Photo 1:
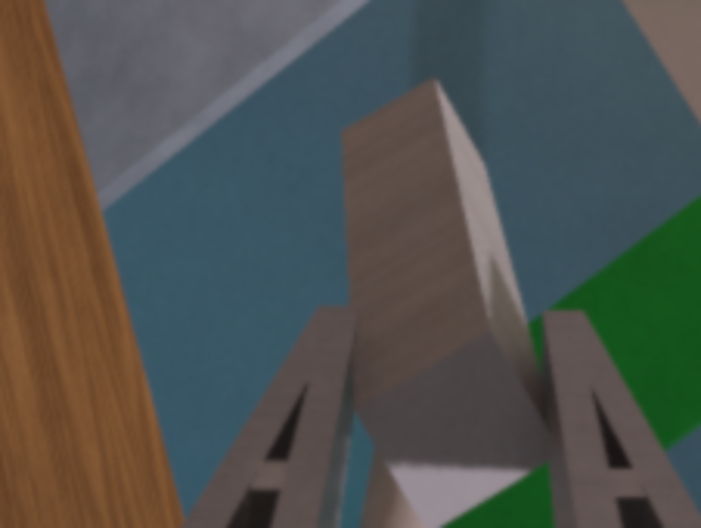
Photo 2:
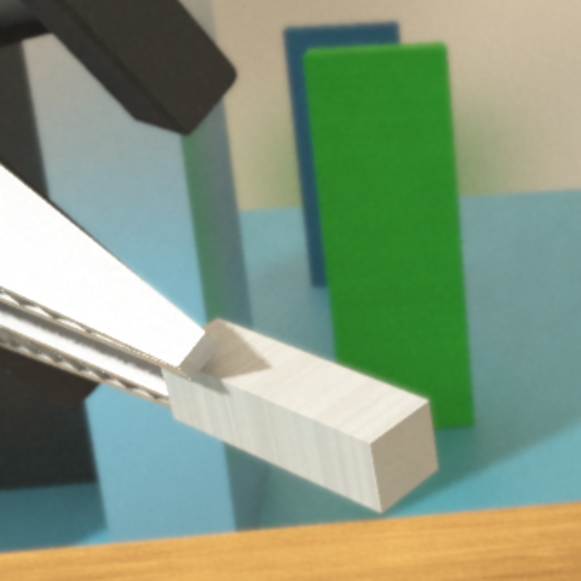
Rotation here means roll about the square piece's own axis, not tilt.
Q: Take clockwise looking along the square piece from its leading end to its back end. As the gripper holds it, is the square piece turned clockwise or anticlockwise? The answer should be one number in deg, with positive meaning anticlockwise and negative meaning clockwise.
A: -29
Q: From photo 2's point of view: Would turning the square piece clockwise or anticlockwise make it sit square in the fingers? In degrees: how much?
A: Anticlockwise, 29°
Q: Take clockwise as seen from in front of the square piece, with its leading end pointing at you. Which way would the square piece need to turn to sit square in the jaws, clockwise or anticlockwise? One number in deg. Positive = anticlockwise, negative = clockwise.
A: 29
